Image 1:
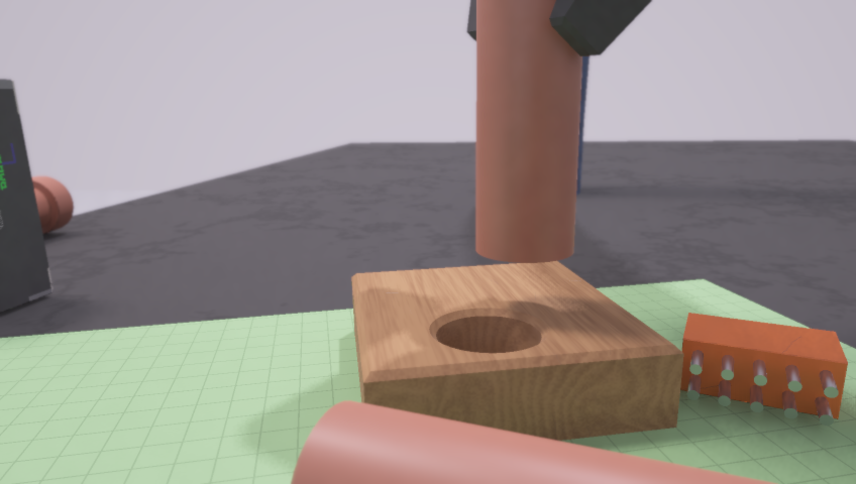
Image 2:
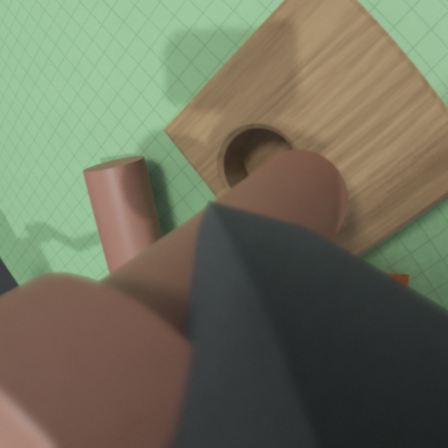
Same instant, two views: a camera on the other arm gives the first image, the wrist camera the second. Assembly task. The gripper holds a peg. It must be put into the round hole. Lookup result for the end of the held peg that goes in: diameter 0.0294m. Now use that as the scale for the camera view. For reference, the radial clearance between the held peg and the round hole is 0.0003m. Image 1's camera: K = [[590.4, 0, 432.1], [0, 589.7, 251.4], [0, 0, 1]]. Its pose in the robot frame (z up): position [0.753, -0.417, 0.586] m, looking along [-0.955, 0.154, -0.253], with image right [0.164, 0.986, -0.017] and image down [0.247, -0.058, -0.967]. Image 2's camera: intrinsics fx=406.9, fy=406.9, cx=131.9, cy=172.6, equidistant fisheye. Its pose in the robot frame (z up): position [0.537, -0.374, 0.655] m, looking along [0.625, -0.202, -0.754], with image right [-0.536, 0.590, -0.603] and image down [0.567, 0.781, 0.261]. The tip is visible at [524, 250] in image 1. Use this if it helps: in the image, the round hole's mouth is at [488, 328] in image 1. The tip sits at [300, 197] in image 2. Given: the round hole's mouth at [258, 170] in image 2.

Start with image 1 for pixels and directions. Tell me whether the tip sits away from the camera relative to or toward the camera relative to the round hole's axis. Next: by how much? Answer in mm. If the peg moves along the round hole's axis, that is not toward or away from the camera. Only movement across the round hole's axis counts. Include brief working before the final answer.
Image 1: tip at [524, 250], round hole at [488, 328]
Image 2: tip at [300, 197], round hole at [258, 170]
Let g be the gap along the axis, d the offset away from image 1's camera, and s the offset to the right in image 1
s ≈ 10.1 mm
In image 1 it looks 23.9 mm out along the axis: 0.93 g + 0.37 d - 0.01 s = 23.9
In image 2 it looks -5.6 mm out along the axis: 0.43 g - 0.88 d + 0.22 s = -5.6
Solving: g = 18.6 mm, d = 18.0 mm
Answer: Away, 18.0 mm
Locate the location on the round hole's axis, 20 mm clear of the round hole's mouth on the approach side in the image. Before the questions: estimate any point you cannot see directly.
[489, 260]
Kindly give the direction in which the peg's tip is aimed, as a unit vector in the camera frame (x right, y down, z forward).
[0.02, 0.97, 0.25]
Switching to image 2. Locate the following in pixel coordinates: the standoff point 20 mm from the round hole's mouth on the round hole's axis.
[237, 186]
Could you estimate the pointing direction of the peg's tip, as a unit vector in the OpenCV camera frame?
[0.60, -0.26, 0.75]
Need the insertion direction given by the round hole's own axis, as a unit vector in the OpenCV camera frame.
[0.60, -0.26, 0.75]
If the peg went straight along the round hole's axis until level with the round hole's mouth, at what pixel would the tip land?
[314, 180]
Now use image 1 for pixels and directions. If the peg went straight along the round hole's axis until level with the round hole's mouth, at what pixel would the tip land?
[523, 307]
